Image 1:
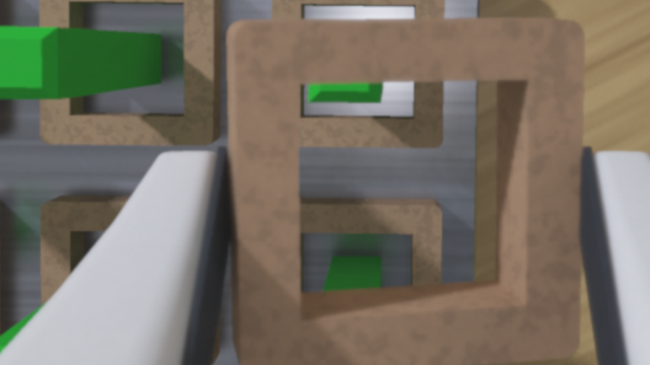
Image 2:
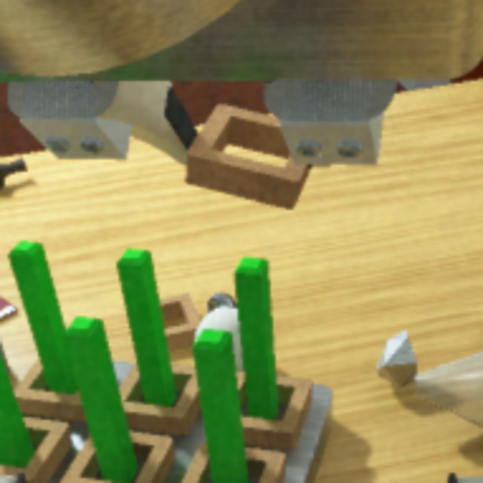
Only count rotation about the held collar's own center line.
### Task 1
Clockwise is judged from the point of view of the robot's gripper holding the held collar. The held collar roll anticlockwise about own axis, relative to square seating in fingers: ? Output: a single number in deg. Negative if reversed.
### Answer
0
